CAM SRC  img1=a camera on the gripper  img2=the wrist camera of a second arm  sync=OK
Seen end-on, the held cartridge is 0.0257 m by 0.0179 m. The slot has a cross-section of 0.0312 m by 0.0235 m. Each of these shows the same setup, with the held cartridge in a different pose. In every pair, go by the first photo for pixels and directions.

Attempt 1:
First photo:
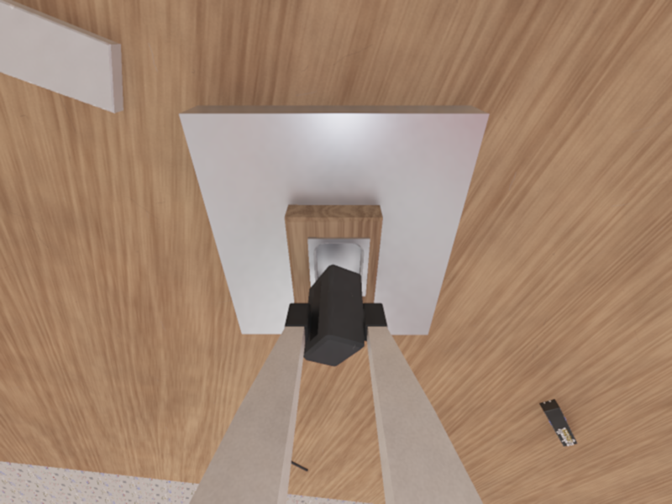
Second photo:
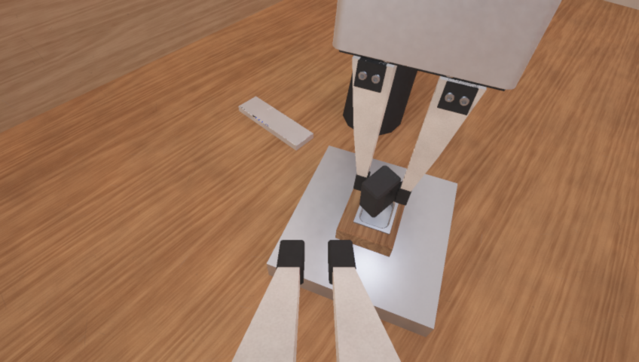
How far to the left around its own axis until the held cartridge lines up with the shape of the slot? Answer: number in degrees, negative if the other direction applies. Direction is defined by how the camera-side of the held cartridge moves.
29
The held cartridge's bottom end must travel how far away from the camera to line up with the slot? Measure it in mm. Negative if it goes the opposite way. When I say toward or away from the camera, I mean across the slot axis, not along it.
0.0
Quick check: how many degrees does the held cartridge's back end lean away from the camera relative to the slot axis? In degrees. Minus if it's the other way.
12
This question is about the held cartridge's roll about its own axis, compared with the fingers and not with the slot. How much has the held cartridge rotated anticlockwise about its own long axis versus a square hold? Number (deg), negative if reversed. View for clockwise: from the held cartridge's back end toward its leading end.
-29
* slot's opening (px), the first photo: (338, 269)

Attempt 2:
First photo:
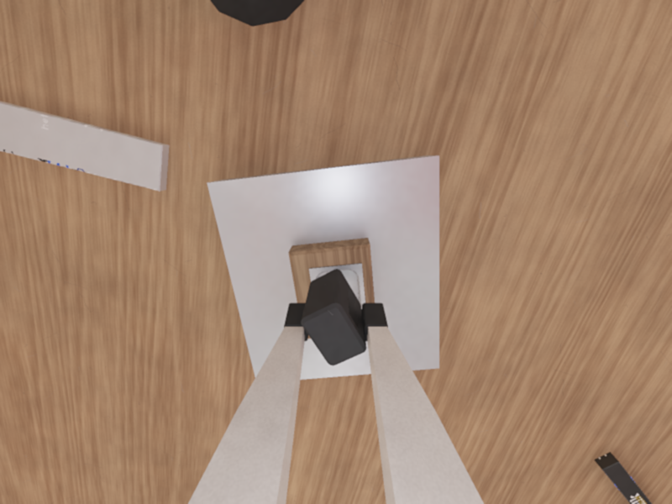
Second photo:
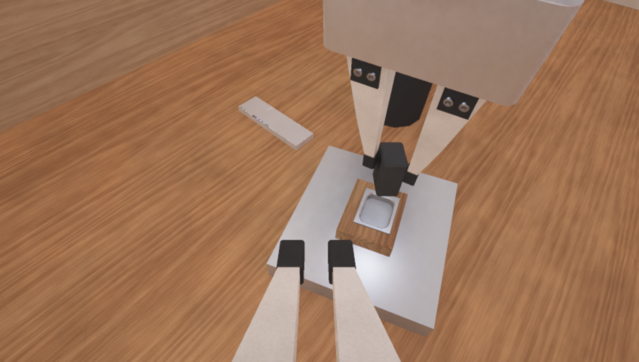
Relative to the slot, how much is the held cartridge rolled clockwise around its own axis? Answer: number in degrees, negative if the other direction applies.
-23
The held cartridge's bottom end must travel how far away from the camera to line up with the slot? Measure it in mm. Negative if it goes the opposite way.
11.4
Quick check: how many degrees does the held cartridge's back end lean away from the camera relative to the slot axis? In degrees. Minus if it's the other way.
0
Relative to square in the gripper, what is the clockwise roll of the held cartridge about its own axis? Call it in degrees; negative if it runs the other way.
-29
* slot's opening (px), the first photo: (338, 296)

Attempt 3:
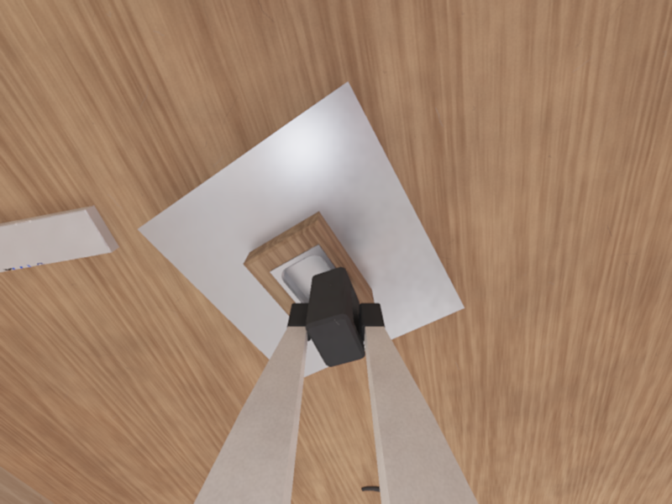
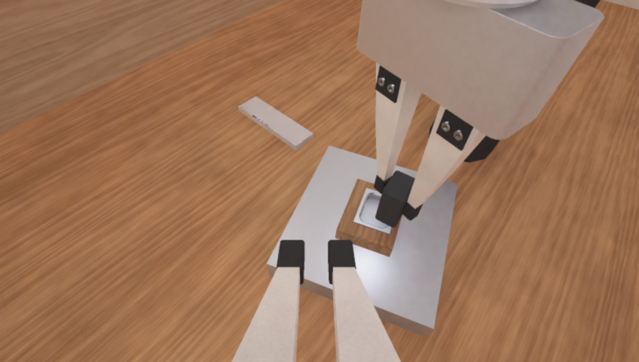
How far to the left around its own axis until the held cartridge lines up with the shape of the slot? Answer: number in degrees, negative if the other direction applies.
11
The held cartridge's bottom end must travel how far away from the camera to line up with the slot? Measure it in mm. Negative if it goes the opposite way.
2.8
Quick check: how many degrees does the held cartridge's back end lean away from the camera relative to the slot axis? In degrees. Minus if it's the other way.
0
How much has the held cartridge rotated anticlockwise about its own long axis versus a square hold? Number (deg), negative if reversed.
21
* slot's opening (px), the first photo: (314, 285)

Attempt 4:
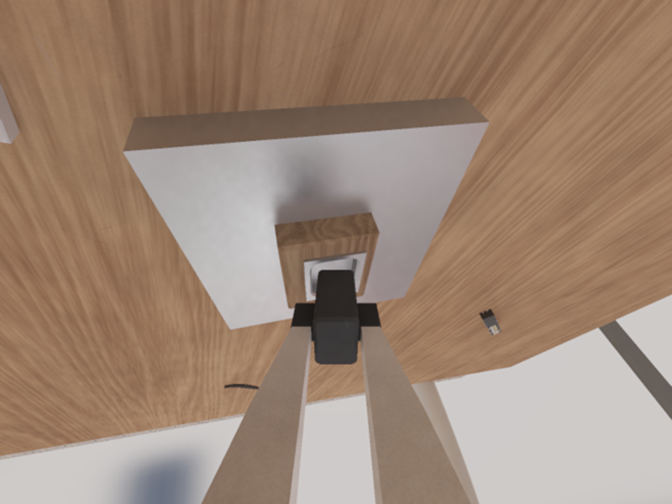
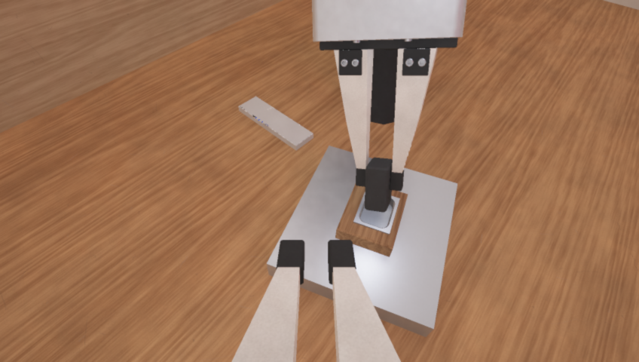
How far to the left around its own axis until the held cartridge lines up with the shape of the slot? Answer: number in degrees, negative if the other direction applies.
0
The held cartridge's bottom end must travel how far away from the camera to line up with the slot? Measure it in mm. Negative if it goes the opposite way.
0.1
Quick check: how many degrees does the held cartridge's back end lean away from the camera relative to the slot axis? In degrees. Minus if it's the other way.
-27
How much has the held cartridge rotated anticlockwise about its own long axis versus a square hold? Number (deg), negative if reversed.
0
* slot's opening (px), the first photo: (334, 278)
